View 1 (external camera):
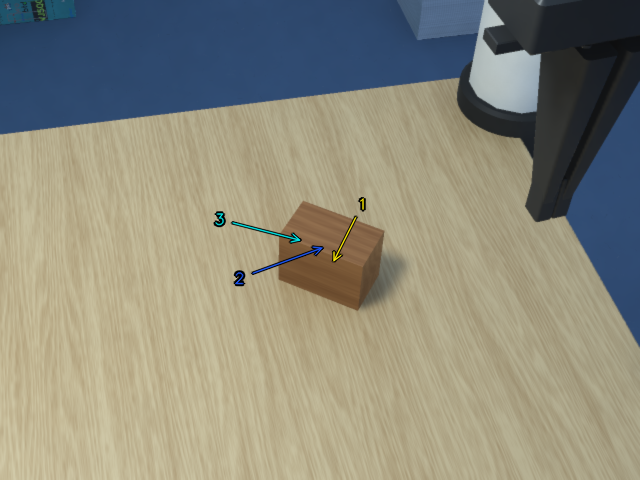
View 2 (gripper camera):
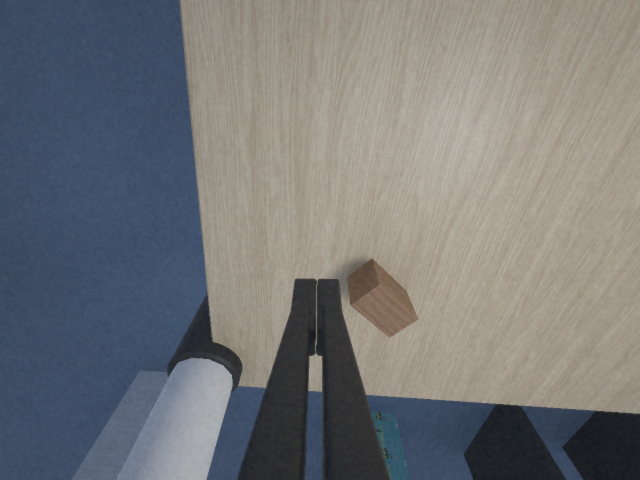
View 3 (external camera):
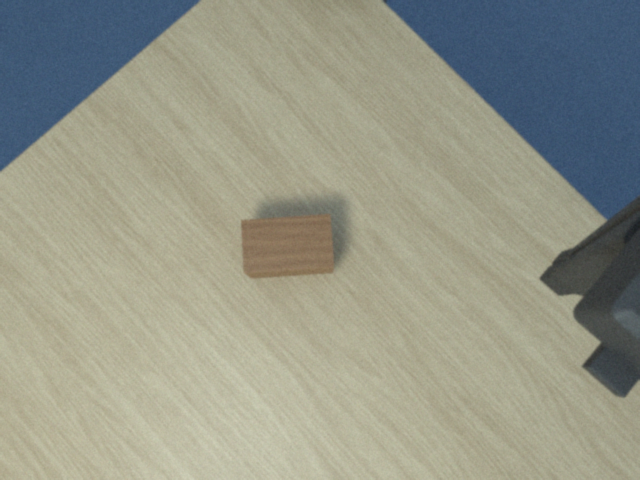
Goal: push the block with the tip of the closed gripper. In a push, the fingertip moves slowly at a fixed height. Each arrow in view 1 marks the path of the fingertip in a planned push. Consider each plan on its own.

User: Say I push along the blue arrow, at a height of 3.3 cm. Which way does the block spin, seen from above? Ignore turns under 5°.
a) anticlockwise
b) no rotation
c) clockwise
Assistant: c

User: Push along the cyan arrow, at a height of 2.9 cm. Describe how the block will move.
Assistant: It slides along with almost no turn.
